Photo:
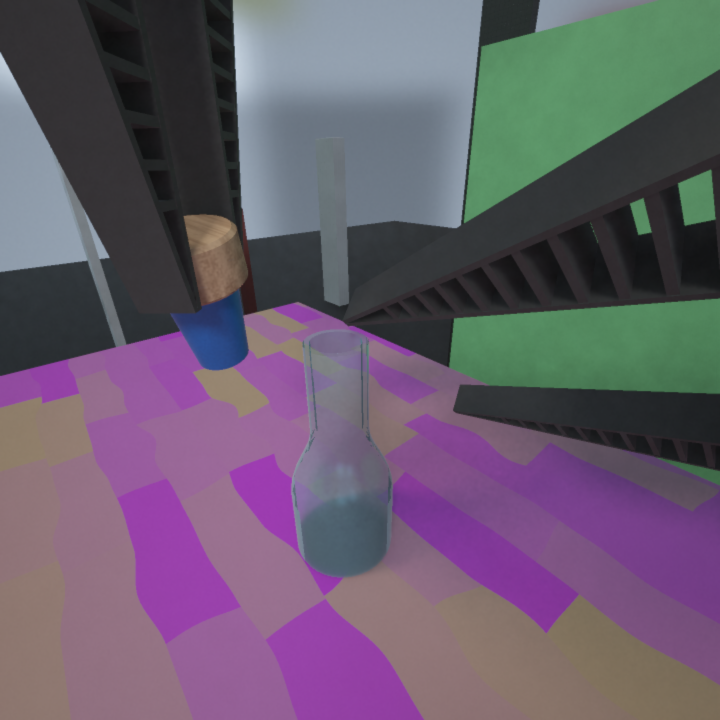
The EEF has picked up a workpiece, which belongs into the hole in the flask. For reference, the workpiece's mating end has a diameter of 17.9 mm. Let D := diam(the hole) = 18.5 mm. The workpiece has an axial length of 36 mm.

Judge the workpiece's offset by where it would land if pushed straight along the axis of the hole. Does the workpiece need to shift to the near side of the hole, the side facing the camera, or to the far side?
far
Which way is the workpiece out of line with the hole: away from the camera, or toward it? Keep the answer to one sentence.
It is out of line toward the camera.
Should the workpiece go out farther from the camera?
Yes
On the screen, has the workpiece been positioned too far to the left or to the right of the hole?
It has been positioned too far to the left.
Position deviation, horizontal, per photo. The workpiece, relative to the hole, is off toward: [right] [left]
Left
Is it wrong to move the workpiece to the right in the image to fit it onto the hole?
No
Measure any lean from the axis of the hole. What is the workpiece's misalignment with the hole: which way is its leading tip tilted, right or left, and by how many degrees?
Right, 4.9 degrees
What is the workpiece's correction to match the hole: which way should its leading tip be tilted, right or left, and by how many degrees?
Left, 4.9 degrees
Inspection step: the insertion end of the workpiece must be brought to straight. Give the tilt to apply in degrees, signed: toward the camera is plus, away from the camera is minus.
12.5°
